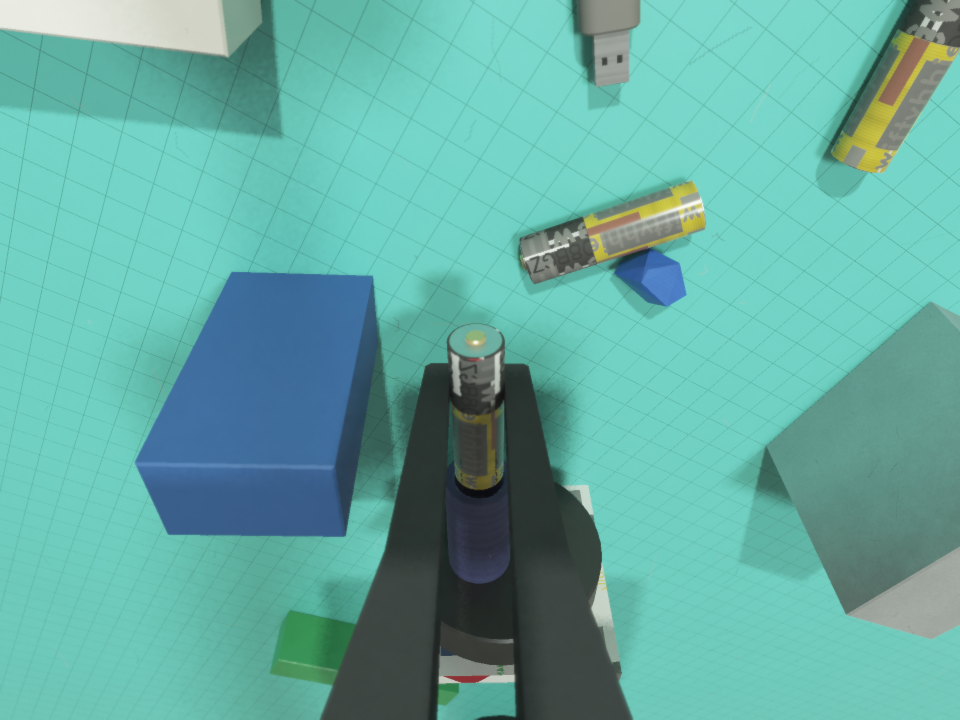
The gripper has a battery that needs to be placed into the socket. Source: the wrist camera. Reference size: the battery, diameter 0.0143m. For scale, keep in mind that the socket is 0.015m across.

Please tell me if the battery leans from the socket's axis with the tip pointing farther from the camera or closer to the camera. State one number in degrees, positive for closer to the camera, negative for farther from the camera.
-1

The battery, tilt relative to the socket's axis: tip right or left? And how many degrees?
1° right

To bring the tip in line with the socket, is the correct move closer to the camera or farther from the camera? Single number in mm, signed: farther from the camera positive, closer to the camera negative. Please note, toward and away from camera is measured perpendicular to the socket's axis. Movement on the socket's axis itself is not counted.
2.5

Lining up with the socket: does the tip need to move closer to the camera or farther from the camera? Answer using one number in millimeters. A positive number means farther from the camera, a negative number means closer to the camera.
2.5

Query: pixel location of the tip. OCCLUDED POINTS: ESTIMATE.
x=479, y=471

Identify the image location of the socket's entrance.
x=479, y=477

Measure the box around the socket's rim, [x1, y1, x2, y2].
[454, 458, 503, 496]

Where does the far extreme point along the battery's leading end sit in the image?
x=479, y=452

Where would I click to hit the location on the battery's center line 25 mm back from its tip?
x=477, y=411

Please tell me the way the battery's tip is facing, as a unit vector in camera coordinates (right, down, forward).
[0.02, 0.75, 0.66]

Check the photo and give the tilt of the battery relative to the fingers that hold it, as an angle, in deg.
89

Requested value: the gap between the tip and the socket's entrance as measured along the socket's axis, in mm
5.9

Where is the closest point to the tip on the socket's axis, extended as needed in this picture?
x=479, y=464

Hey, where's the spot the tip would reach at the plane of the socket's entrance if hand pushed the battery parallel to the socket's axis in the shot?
x=479, y=483
